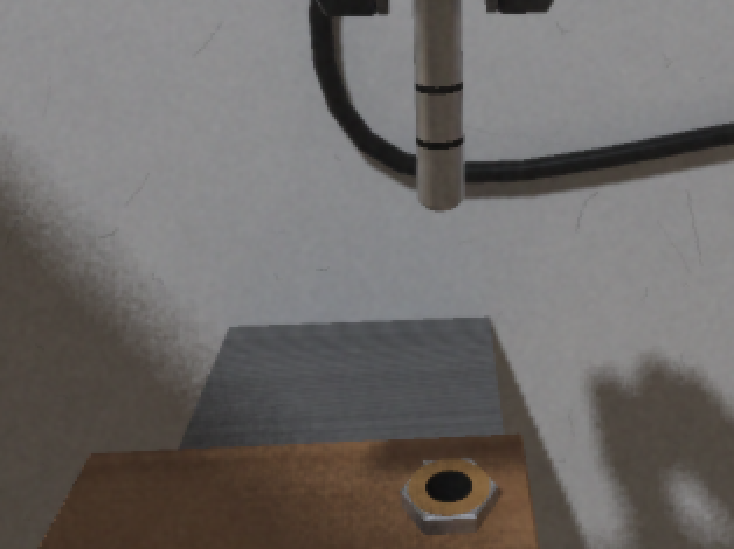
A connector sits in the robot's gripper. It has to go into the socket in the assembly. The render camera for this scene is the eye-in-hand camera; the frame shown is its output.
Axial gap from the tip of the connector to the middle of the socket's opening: 44.9 mm
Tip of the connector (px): (441, 204)
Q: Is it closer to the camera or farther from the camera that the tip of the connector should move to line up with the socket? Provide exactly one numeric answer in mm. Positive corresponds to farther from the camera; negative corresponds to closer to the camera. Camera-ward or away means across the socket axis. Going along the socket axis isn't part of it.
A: 1.4
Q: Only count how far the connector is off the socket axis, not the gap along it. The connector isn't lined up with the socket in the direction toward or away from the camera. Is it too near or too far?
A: Too near
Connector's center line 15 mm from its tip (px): (439, 98)
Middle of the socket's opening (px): (449, 486)
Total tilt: 0 deg
